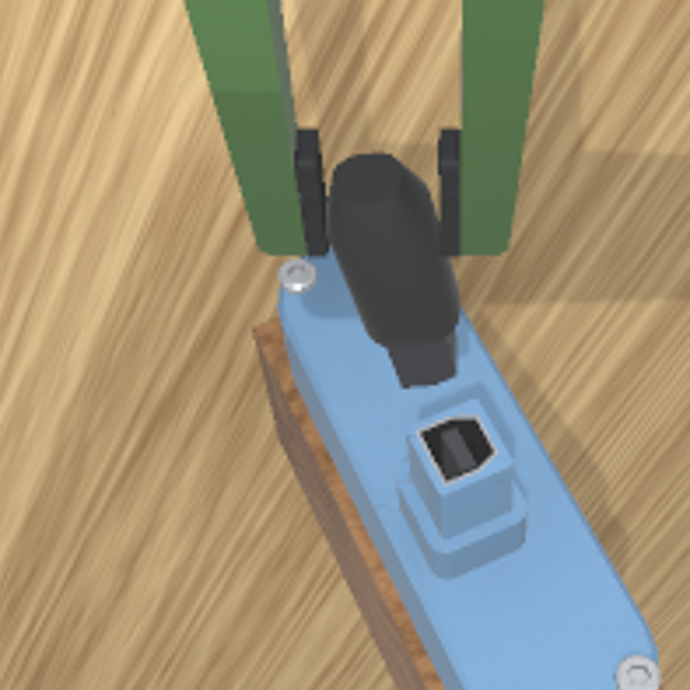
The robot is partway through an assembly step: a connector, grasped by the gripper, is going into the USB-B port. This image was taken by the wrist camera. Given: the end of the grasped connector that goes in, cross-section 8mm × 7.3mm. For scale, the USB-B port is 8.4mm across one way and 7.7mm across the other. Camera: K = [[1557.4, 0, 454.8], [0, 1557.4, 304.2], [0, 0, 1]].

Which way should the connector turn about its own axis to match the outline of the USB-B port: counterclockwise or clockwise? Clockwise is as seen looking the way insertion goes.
counterclockwise

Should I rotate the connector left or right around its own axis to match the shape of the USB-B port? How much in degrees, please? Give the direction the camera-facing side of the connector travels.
right, 25 degrees

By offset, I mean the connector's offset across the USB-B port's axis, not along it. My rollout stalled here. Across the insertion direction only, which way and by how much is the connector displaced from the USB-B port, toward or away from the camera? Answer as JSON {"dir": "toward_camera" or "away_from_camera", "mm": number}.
{"dir": "away_from_camera", "mm": 7.0}

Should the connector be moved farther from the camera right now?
No

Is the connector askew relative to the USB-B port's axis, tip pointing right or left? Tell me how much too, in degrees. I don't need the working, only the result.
right, 8 degrees
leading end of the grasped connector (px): (430, 360)
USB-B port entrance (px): (459, 446)
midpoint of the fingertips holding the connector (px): (384, 241)
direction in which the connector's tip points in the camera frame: [0.17, 0.54, 0.83]
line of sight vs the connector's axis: 33 degrees
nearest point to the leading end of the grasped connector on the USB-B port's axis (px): (457, 405)
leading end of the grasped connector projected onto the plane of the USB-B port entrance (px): (433, 402)
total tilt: 8 degrees
